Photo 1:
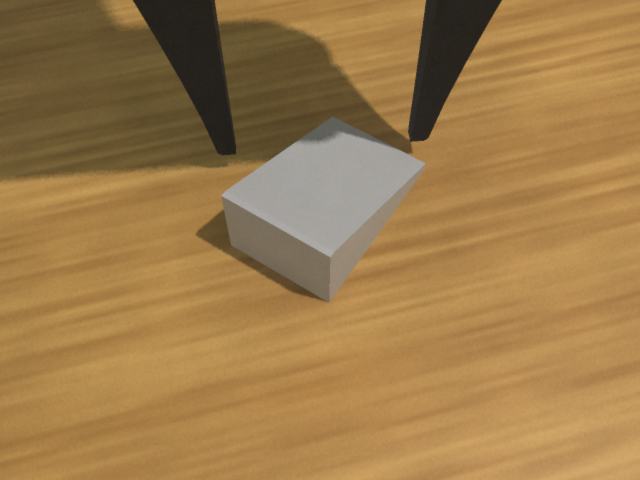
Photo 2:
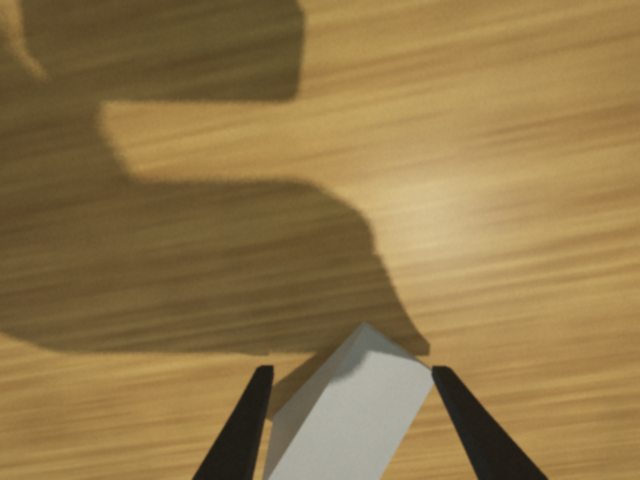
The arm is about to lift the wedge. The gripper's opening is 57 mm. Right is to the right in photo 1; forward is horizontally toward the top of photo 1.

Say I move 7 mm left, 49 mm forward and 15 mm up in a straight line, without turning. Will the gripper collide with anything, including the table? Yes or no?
No
